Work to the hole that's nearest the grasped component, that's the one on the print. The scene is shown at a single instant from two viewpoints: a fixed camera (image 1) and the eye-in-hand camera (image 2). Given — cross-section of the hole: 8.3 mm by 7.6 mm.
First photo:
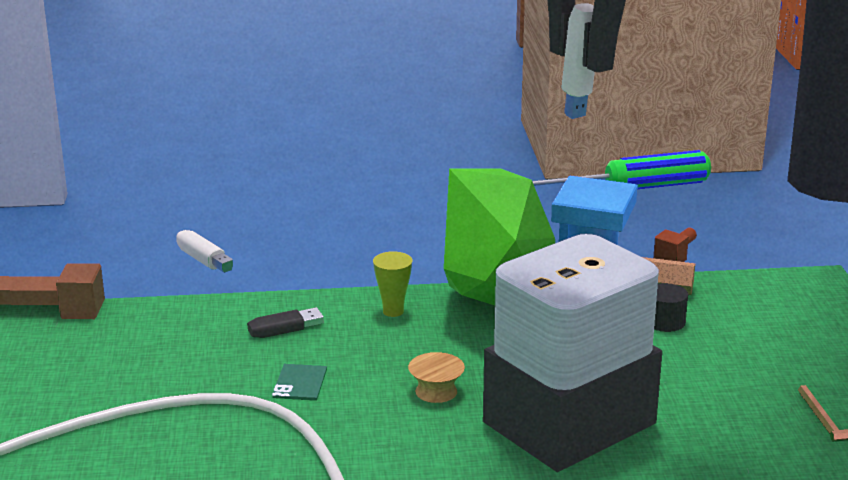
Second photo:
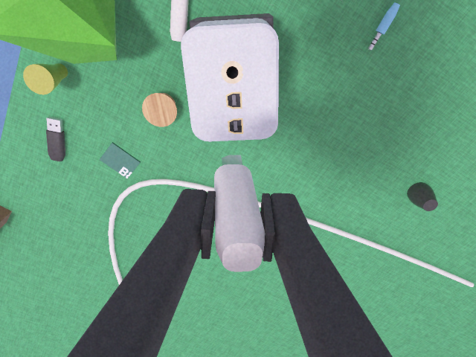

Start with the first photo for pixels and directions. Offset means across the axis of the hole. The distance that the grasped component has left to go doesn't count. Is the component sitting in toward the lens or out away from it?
in
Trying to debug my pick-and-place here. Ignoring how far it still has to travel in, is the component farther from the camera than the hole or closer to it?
Closer
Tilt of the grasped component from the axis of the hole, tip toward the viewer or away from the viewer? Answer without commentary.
Away
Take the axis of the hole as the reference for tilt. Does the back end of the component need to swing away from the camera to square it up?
Yes
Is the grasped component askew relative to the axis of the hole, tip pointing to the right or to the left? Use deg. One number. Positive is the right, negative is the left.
-3.5
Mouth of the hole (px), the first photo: x=567, y=272
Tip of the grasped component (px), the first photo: x=573, y=114
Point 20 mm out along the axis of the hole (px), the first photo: x=569, y=235
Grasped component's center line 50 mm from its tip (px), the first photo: x=585, y=11
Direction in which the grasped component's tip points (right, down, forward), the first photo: [-0.05, 0.86, 0.51]
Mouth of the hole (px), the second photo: x=234, y=100
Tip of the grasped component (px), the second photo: x=230, y=164
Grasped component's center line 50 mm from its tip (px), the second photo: x=241, y=252
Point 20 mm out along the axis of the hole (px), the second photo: x=233, y=110
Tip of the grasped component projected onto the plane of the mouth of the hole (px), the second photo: x=235, y=102
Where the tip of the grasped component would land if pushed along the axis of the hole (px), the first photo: x=566, y=274
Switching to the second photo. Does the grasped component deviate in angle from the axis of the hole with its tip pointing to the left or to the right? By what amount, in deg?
Left, 5.0°
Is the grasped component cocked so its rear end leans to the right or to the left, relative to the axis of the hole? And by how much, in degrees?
Right, 5.0°
